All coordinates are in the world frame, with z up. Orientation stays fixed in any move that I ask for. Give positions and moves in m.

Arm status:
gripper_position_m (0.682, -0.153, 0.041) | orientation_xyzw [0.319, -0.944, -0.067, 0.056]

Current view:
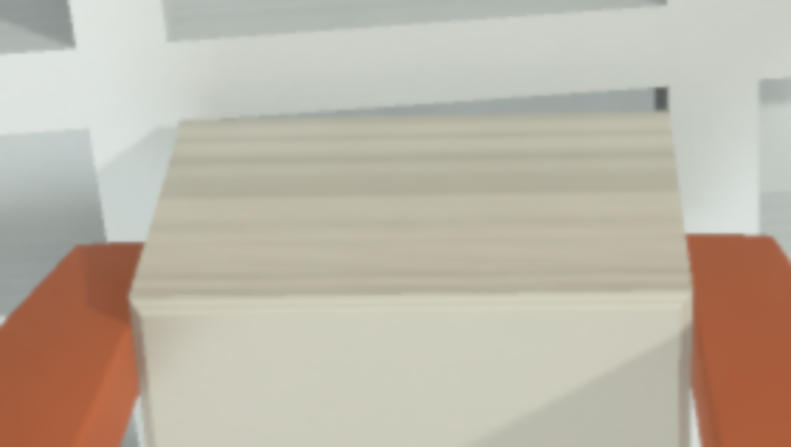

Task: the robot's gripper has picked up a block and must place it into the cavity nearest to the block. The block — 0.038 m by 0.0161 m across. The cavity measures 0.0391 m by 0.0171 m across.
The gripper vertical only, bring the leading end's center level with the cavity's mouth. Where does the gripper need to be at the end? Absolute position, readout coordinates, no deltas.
(0.682, -0.153, 0.038)
